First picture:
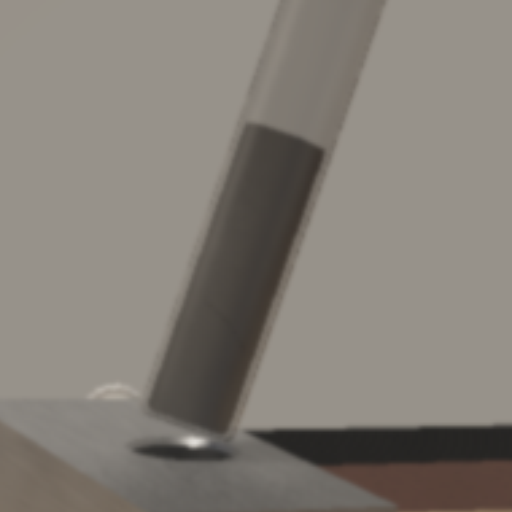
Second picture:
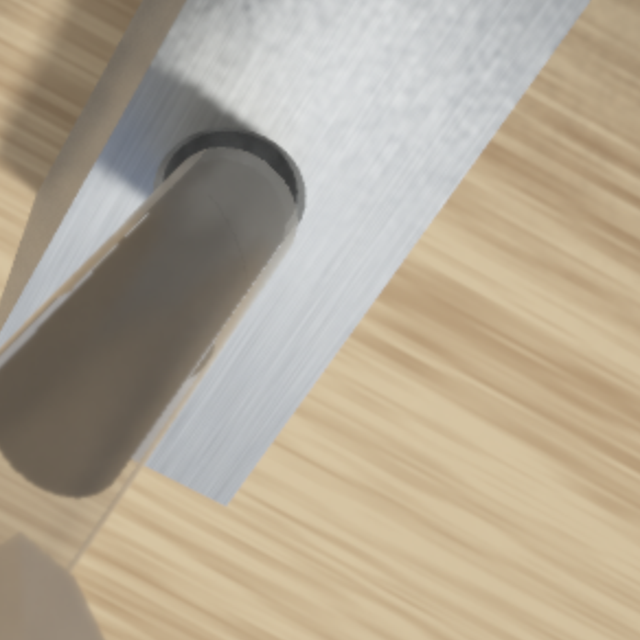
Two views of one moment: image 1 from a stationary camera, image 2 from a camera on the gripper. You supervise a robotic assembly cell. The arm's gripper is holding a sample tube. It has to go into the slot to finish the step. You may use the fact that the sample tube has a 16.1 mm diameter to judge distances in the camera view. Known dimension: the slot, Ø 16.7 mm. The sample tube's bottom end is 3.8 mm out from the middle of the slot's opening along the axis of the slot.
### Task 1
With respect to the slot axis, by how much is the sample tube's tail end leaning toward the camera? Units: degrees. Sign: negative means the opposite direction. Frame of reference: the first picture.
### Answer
-9

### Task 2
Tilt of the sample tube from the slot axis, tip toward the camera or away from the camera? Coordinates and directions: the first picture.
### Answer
toward

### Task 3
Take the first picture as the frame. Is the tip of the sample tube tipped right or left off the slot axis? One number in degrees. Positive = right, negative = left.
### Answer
-15

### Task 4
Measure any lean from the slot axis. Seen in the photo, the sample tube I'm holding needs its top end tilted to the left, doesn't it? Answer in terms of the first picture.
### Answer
Yes

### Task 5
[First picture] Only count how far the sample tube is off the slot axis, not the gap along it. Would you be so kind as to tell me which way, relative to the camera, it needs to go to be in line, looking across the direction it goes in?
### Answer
Away from the camera
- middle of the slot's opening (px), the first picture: (183, 448)
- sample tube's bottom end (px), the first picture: (184, 427)
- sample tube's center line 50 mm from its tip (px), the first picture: (286, 133)
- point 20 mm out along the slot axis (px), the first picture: (191, 326)
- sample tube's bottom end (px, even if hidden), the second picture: (234, 207)
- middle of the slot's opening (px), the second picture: (228, 195)
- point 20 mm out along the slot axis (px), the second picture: (222, 288)
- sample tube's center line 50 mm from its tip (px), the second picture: (49, 431)
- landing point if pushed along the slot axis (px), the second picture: (235, 191)
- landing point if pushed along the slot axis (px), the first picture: (183, 450)
